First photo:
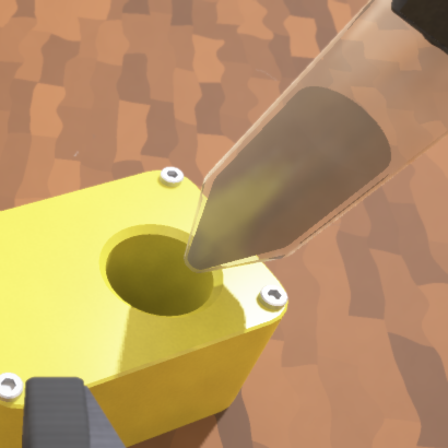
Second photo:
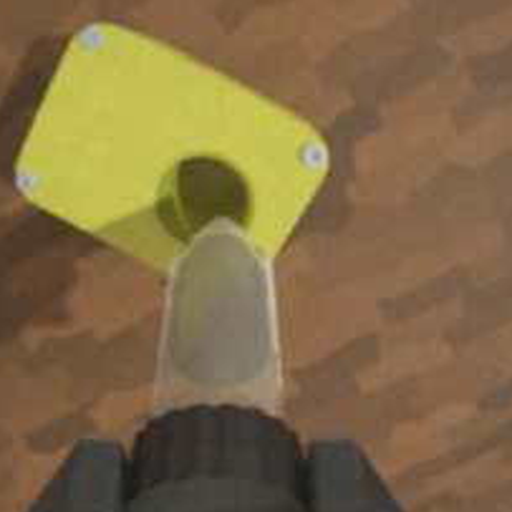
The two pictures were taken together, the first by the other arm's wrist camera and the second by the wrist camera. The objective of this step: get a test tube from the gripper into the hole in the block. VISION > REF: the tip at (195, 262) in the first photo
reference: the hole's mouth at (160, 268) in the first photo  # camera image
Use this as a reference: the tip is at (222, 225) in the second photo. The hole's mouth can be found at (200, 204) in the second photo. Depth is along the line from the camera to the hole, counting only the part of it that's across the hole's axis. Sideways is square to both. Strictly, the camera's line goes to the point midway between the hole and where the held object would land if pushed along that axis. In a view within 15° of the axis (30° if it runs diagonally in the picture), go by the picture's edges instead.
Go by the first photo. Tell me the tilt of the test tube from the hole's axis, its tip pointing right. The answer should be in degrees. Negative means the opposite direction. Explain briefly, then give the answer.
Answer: Tip at (195, 262)
50 mm back along its center line: (348, 123)
If it were straight, that would be at (261, 86)
The difference has a component of 95.6 px right
At about 5.81 px/mm, that's 95.6 / 5.81 = 16.5 mm
Its back end leans asin(16.5 / 50) = 19° that way, so its tip points left
Answer: -19

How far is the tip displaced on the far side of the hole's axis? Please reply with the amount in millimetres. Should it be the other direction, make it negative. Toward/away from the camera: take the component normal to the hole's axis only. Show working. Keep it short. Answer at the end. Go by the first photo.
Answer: The first photo: tip at (195, 262), hole at (160, 268)
The second photo: tip at (222, 225), hole at (200, 204)
Let g be the gap along the axis, d the offset away from the first photo's camera, and s the offset to the right in the first photo
s ≈ 7.1 mm
In the first photo it looks 3.8 mm out along the axis: 0.68 g + 0.74 d - 0.02 s = 3.8
In the second photo it looks 1.8 mm out along the axis: 0.25 g - 0.72 d + 0.65 s = 1.8
Solving: g = 1.1 mm, d = 4.3 mm
Answer: 4.3

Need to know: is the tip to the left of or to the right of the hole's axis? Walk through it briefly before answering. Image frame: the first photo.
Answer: Tip at (195, 262), hole at (160, 268)
Gap along the axis ≈ 1.2 mm
Pushed straight in, it lands at (193, 265)
Its miss has a component of 30.4 px right
Scale that way ≈ 4.26 px/mm
Offset = 30.4 / 4.26 = 7.1 mm
Answer: Right
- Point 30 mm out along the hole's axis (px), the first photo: (190, 175)
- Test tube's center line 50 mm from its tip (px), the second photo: (219, 359)
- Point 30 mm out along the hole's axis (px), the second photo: (182, 232)
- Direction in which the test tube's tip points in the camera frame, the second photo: [0.00, -0.70, 0.71]
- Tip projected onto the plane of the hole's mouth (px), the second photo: (222, 224)
